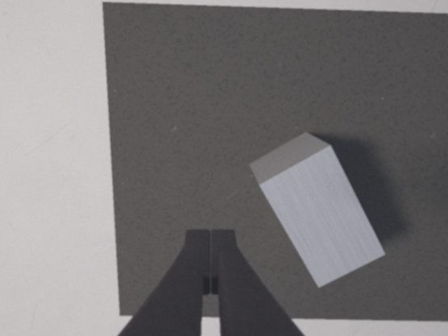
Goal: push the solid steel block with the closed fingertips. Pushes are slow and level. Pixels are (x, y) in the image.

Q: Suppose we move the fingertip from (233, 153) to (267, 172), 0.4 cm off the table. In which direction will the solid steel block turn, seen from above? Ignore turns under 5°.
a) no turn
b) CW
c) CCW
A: a
